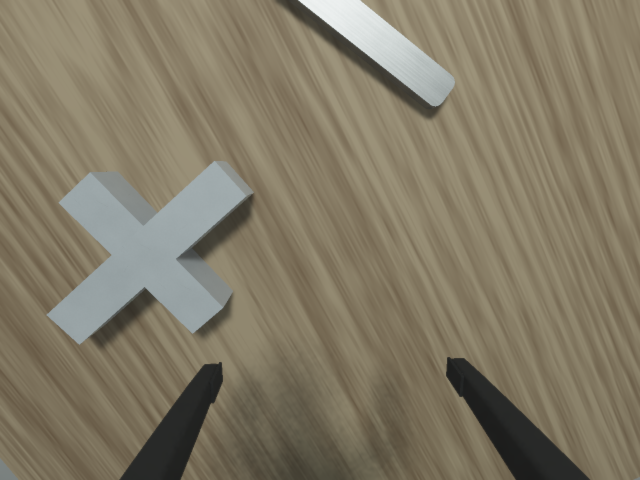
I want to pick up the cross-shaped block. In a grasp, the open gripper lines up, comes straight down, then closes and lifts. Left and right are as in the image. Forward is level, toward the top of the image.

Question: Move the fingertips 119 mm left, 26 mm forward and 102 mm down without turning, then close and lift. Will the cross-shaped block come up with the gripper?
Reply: Yes
